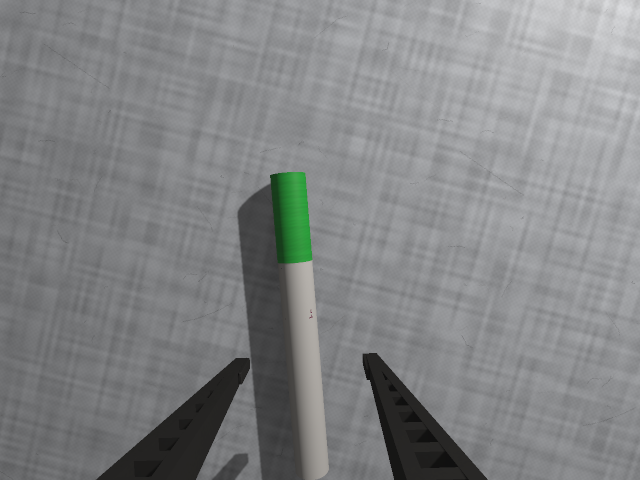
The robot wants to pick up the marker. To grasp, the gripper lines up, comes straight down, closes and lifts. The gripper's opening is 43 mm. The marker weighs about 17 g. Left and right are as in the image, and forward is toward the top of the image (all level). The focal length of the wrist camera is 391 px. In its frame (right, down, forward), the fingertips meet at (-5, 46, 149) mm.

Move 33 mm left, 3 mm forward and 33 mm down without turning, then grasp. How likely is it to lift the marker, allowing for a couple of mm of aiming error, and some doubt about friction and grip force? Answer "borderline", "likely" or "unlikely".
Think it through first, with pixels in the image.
Open fingertips: (193, 330) and (285, 327)
Their height above the table: 8 mm
Way in: a finger hits the marker at (295, 326).
Answer: unlikely

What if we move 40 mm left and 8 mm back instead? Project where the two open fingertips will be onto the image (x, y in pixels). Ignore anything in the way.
(147, 383) and (258, 379)

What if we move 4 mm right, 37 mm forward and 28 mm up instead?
(242, 279) and (384, 273)
